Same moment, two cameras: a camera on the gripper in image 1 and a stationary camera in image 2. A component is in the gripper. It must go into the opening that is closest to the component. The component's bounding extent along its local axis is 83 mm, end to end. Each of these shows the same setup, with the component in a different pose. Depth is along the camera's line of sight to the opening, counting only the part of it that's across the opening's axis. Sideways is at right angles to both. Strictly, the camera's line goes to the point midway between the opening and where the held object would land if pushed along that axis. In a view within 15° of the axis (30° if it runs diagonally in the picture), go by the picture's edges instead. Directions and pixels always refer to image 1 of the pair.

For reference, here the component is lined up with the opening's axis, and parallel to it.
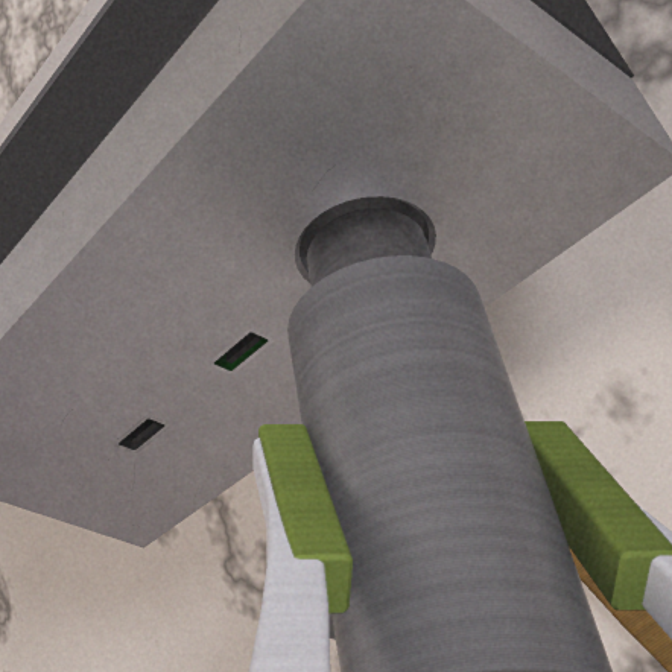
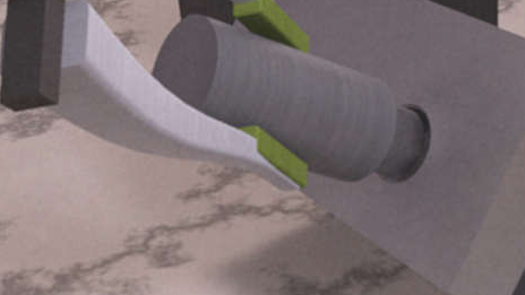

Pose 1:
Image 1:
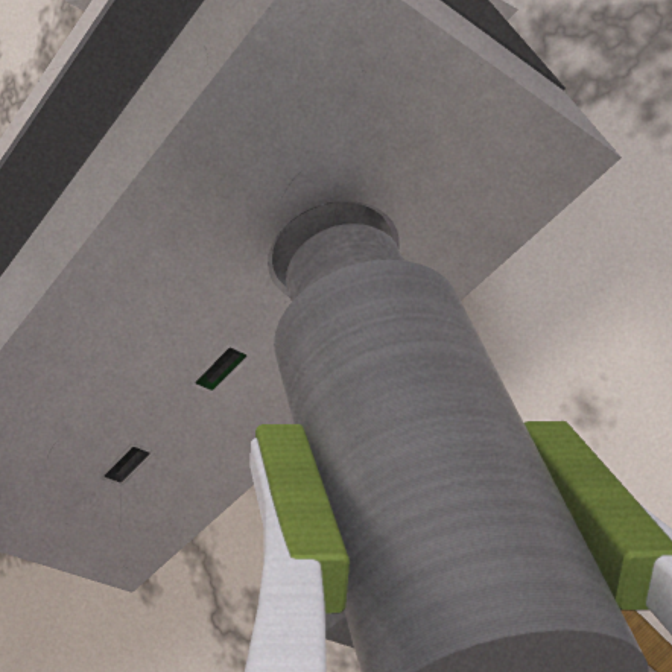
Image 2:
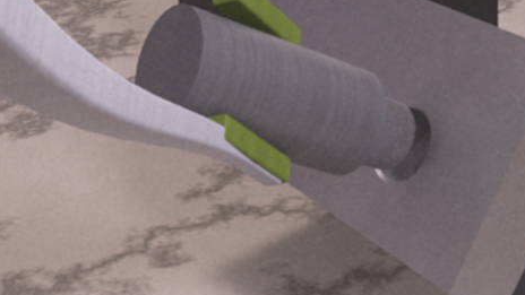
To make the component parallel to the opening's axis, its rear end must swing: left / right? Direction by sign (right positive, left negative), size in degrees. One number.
0
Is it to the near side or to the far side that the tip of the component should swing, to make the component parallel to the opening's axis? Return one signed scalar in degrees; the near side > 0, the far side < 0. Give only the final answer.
0
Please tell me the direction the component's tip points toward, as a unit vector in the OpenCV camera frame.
[-0.07, -0.64, 0.76]

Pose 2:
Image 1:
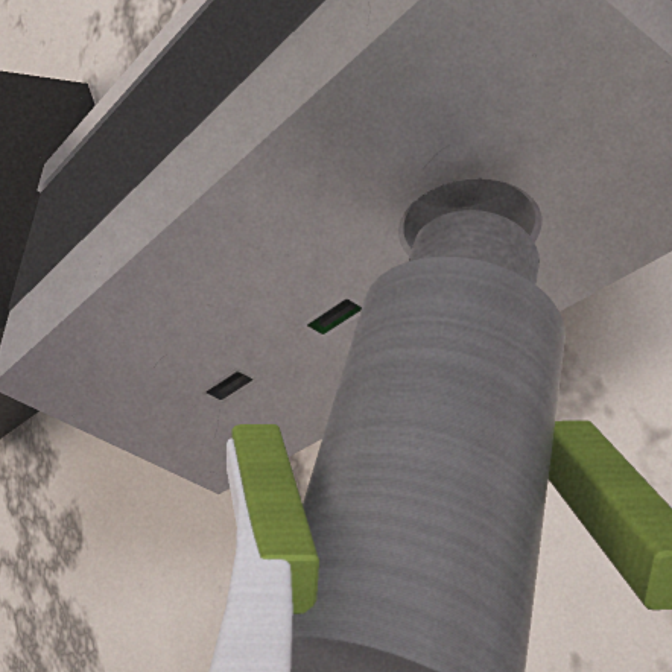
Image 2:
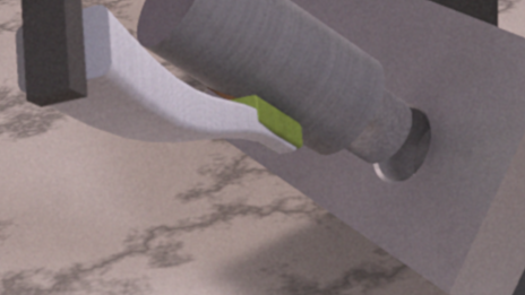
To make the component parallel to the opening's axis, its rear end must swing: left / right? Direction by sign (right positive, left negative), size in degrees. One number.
13
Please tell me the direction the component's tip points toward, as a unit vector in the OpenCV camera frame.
[0.37, -0.71, 0.60]

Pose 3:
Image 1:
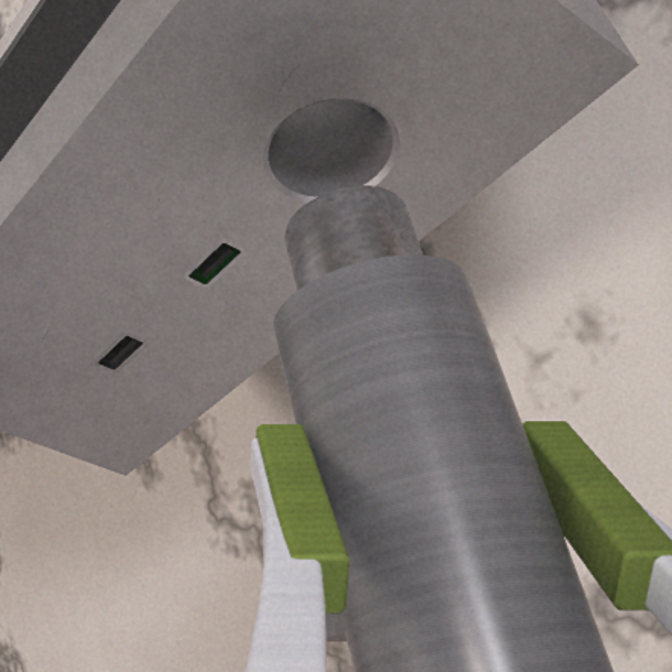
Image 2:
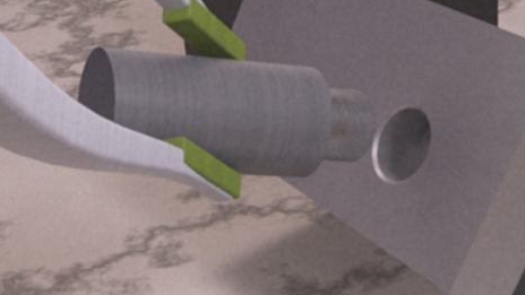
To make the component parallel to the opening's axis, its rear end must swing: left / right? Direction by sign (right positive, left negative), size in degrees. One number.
-3
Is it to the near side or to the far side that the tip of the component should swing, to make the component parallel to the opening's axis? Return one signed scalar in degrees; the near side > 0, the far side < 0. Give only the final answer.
-14
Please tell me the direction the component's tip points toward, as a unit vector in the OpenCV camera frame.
[-0.13, -0.85, 0.52]
